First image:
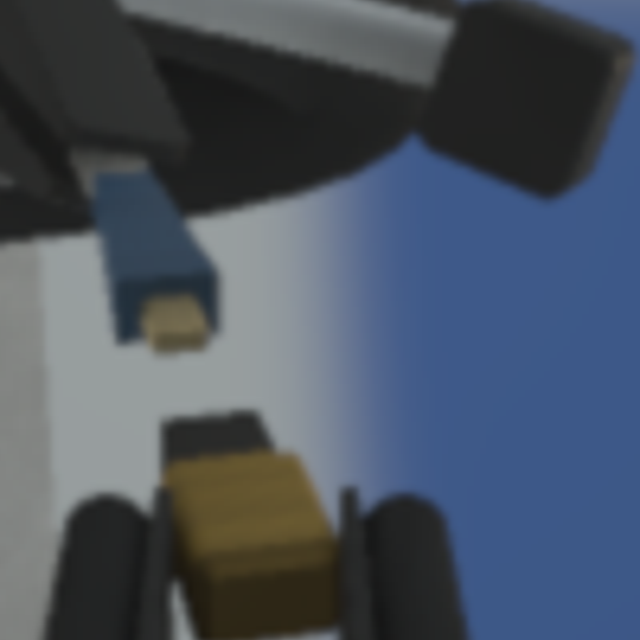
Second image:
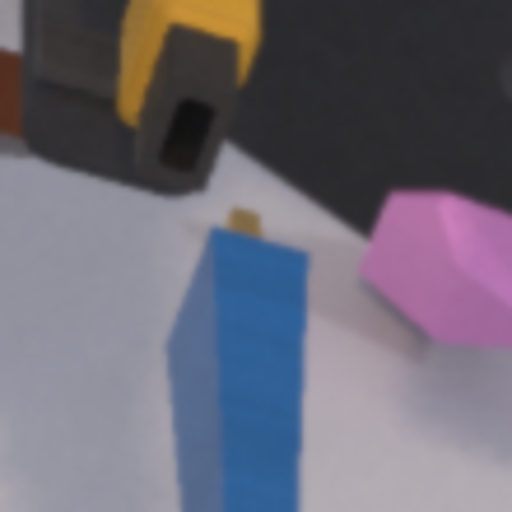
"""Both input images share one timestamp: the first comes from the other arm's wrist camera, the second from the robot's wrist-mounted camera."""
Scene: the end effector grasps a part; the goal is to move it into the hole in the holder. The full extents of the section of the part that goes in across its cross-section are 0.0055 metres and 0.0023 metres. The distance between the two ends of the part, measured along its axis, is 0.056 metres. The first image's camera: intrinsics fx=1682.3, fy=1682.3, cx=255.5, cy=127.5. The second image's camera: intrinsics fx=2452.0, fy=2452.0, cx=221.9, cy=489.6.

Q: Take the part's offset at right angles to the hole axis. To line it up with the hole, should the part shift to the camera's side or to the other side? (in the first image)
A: the other side
